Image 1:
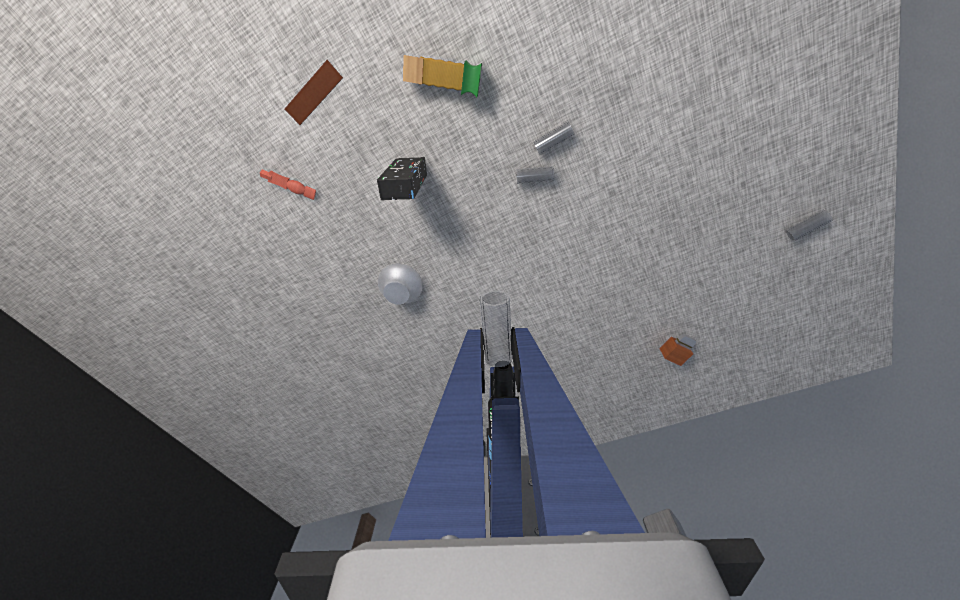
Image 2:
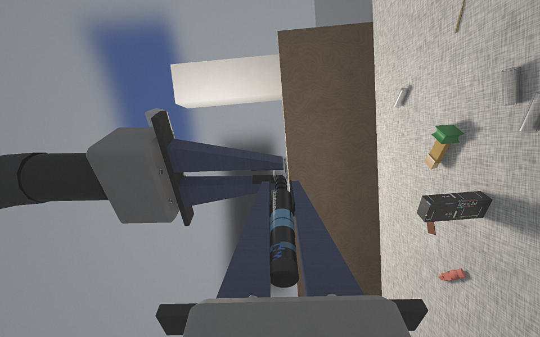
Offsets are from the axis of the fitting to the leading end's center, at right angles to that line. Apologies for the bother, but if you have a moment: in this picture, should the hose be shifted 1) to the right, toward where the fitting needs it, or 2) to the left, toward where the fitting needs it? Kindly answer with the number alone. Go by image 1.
1
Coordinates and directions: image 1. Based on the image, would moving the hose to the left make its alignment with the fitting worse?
Yes
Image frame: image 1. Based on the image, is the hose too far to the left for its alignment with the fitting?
Yes
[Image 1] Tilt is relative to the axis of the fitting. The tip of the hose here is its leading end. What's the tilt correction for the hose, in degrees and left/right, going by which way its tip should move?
3° left
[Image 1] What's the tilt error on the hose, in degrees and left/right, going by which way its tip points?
3° right
